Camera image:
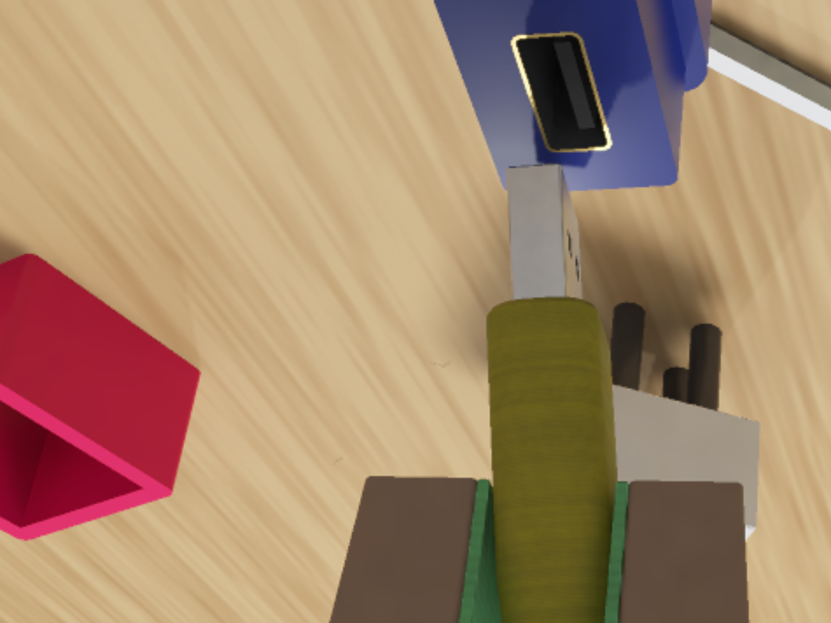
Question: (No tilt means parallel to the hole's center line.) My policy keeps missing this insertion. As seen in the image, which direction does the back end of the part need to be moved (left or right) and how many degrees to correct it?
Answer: Left, 9 degrees

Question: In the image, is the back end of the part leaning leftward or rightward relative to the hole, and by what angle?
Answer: Rightward, 9°

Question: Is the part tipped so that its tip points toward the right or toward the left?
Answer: Its tip points toward the left.

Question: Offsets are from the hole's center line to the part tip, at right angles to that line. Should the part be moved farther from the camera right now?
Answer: No

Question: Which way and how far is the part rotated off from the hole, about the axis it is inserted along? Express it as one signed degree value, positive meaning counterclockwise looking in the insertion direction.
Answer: -6°

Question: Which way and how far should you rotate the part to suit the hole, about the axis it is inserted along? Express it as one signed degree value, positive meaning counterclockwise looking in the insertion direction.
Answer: +6°

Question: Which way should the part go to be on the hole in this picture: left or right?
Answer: right

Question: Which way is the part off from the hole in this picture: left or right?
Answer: left

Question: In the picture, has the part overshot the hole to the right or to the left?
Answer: It has overshot to the left.

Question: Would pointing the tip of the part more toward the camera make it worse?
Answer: Yes
